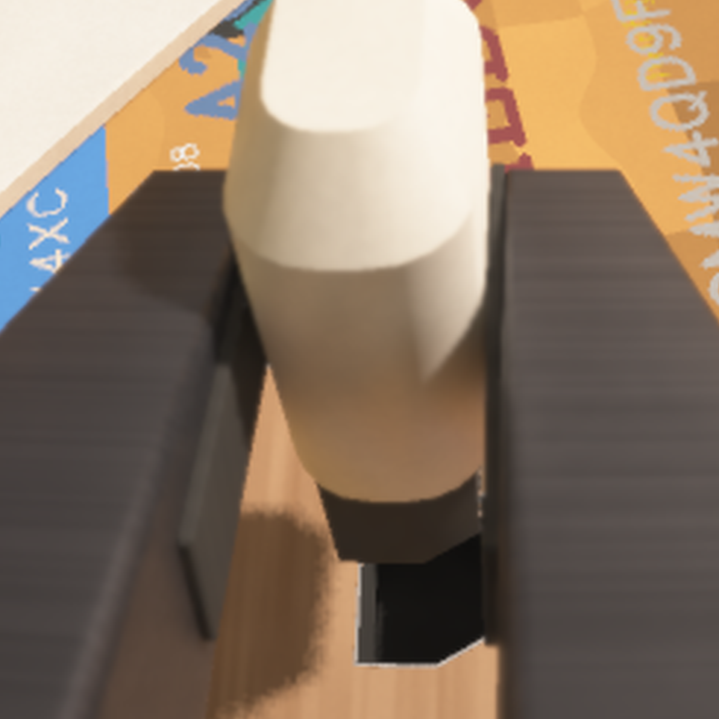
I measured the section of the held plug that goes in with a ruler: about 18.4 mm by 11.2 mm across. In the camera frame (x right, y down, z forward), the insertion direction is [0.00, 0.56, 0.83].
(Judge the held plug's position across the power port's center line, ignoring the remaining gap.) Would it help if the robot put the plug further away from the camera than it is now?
No
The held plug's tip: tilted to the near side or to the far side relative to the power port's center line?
Near side
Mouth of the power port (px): (425,566)
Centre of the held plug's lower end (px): (414,463)
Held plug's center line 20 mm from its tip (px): (391,326)
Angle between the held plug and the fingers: 75°
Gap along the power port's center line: 17.8 mm
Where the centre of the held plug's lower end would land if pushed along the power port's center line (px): (425,541)
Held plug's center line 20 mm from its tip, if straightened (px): (397,347)
